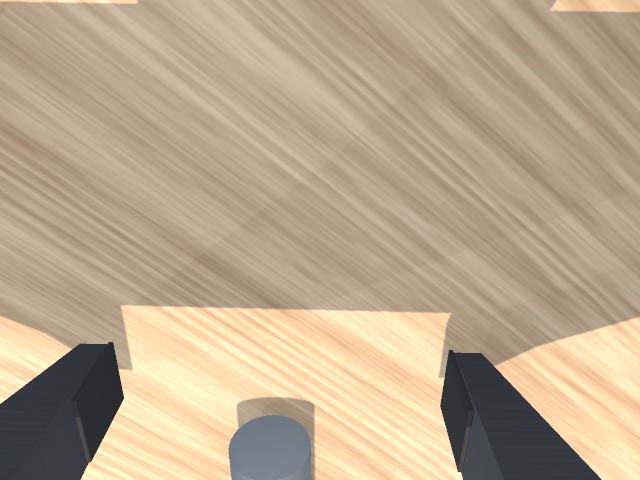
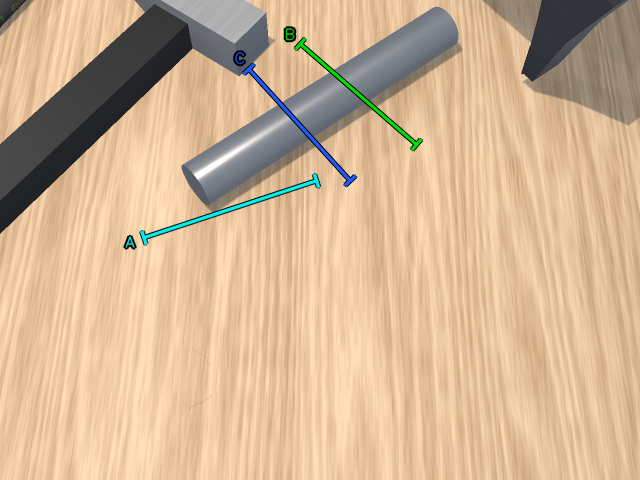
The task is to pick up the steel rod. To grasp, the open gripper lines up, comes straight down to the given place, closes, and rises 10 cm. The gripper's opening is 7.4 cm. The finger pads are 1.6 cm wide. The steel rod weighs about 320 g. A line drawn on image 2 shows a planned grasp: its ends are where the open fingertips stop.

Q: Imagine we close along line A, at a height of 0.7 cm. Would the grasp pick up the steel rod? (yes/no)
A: no
